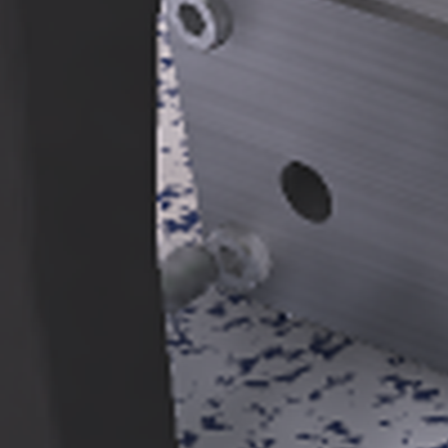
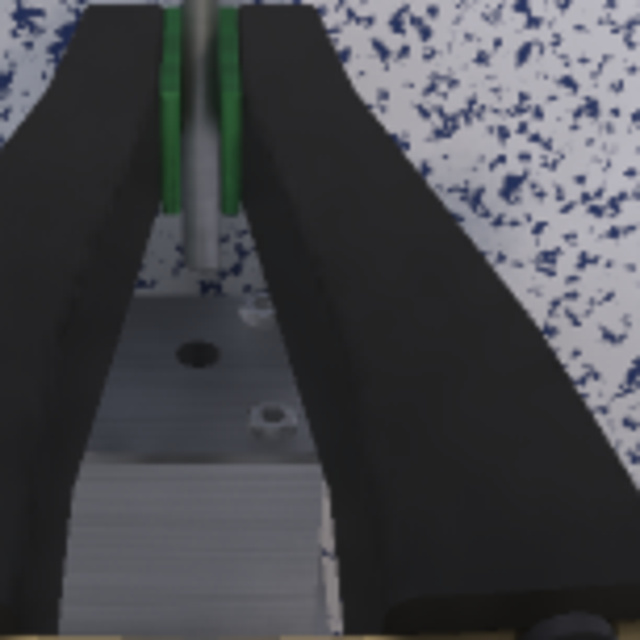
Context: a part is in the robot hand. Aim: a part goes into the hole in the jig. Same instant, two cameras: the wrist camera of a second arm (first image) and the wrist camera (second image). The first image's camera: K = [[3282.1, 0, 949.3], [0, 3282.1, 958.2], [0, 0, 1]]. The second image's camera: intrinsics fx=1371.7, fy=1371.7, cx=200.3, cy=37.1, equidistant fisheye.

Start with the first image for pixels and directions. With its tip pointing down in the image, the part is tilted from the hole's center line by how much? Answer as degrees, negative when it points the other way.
0.1
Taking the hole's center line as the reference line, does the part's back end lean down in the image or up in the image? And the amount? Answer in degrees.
up, 0.1 degrees
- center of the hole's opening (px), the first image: [306, 192]
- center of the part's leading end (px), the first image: [209, 257]
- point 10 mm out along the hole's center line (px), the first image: [225, 248]
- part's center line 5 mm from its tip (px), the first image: [167, 286]
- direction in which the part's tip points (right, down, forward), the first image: [0.52, -0.58, 0.62]
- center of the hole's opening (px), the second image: [198, 354]
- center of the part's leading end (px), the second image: [200, 271]
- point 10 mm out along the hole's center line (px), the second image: [198, 283]
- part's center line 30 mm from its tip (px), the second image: [200, 26]
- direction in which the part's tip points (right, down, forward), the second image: [0.00, 0.92, 0.38]
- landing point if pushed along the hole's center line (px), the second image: [200, 353]
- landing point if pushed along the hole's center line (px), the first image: [304, 193]
